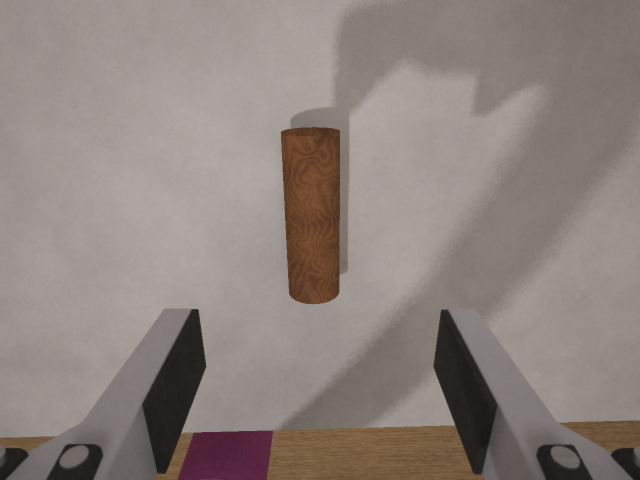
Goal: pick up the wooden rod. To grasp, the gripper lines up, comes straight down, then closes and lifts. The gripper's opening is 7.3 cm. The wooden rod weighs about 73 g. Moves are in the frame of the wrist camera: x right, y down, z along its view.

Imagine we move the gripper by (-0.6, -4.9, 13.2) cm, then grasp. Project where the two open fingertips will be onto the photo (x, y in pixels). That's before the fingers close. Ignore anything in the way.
(253, 211) and (368, 211)

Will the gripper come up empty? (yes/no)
yes

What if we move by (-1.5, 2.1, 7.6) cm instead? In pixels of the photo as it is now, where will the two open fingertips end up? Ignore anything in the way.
(216, 344) and (363, 344)

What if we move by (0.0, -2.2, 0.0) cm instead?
(203, 268) and (436, 268)
